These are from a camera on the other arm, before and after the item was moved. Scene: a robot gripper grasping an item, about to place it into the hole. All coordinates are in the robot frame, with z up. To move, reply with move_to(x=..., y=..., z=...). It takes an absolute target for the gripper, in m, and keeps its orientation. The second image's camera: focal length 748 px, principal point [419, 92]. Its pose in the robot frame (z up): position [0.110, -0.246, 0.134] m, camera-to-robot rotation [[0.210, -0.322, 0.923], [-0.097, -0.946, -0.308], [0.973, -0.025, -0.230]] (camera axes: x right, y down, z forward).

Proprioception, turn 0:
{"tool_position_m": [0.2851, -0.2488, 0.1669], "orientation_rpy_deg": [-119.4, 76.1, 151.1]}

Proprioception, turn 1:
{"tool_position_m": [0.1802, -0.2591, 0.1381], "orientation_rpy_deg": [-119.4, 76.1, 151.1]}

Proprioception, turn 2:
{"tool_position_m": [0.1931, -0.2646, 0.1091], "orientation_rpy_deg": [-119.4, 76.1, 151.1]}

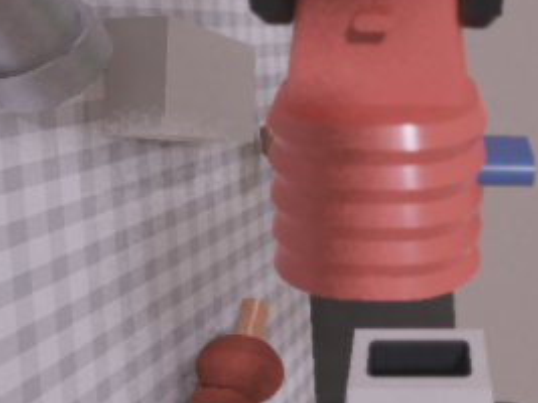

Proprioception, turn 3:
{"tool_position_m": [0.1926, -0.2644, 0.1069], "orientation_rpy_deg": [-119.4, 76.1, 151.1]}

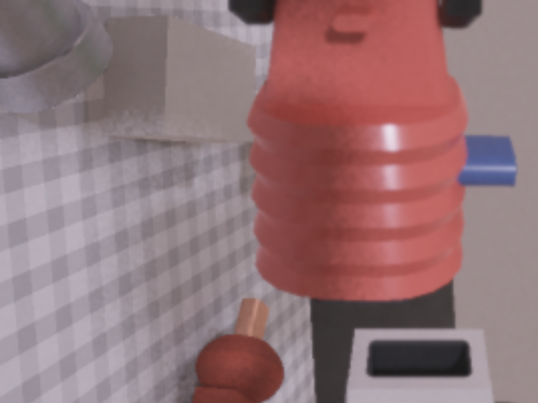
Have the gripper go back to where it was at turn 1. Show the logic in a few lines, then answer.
Now at [0.1926, -0.2644, 0.1069]
Move by [-0.0124, 0.0053, 0.0312]
x: 0.1926 - 0.0124 = 0.1802
y: -0.2644 + 0.0053 = -0.2591
z: 0.1069 + 0.0312 = 0.1381
So: move_to(x=0.1802, y=-0.2591, z=0.1381)
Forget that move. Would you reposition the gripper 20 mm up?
move_to(x=0.1926, y=-0.2644, z=0.1269)
